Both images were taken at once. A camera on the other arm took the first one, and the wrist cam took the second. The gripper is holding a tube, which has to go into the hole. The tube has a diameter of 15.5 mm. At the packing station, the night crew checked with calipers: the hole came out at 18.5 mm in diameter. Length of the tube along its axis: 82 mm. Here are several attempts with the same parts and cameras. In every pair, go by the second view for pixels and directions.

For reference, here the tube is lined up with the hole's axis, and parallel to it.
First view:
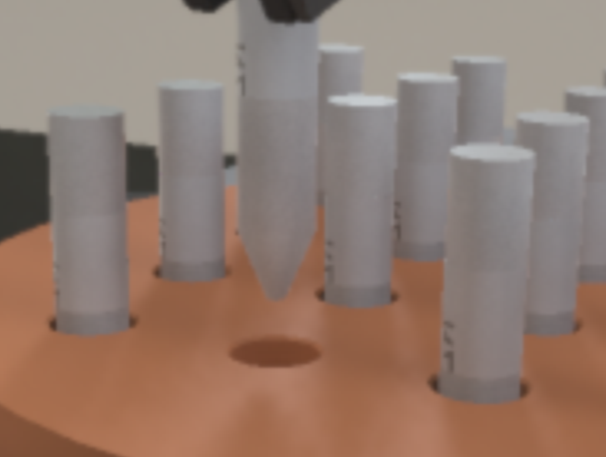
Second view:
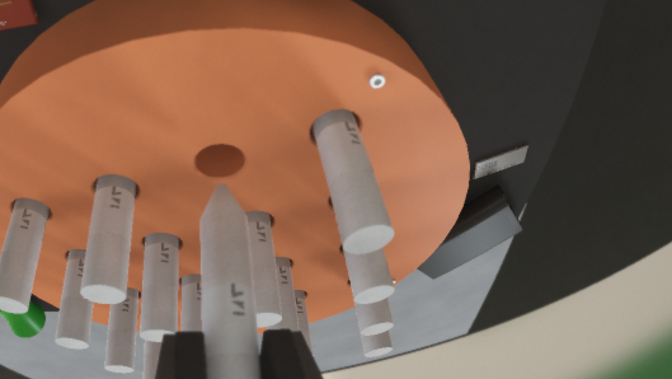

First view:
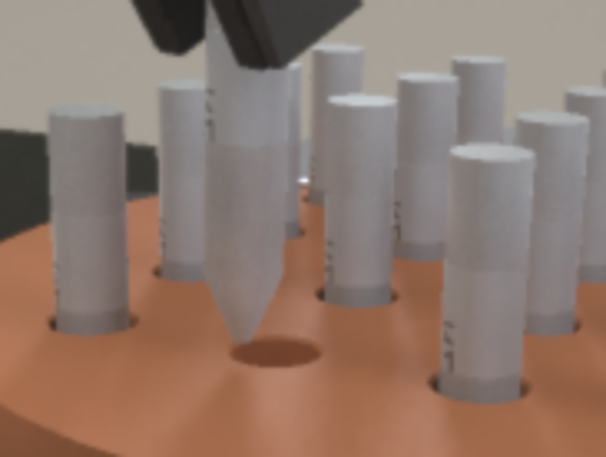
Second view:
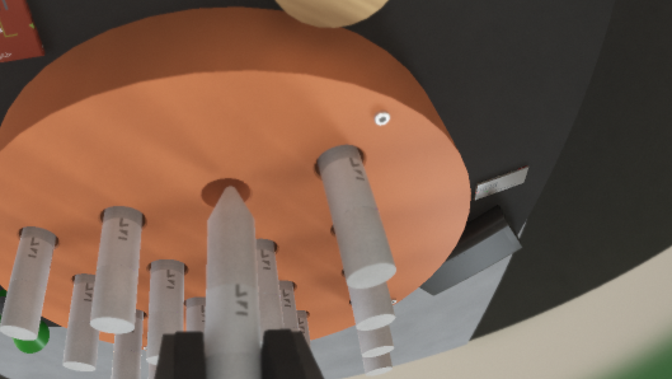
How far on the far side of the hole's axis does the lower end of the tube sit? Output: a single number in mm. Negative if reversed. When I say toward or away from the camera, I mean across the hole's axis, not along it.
-8
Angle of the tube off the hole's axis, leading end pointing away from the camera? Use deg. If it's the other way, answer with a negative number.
1
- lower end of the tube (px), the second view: [230, 190]

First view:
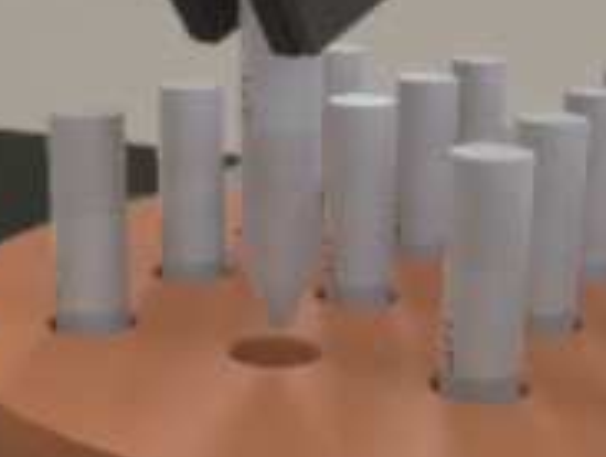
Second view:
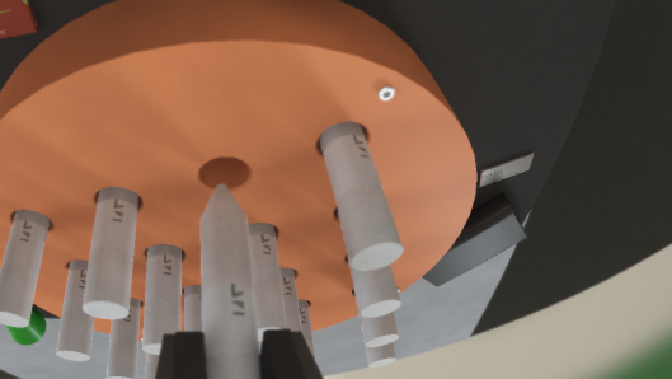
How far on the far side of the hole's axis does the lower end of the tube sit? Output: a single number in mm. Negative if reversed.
-1
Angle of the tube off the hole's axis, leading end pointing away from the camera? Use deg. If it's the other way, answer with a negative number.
0
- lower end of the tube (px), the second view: [221, 187]
